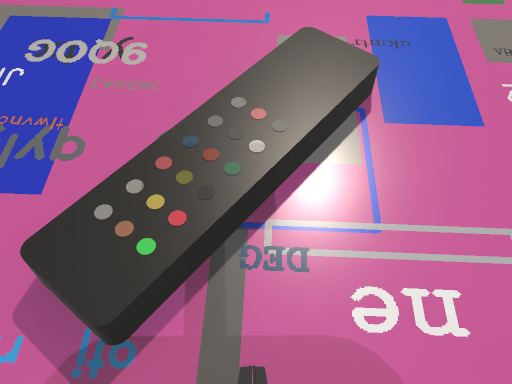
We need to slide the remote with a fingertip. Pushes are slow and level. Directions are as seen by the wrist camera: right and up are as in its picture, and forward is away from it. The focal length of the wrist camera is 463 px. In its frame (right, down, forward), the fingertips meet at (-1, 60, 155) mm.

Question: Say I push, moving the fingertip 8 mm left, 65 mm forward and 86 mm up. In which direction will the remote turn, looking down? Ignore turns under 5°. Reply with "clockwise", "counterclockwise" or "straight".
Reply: straight

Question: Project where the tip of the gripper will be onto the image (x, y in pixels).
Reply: (236, 138)

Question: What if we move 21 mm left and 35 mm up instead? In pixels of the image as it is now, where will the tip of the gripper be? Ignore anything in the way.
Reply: (191, 268)

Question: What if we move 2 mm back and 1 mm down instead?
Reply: (252, 379)
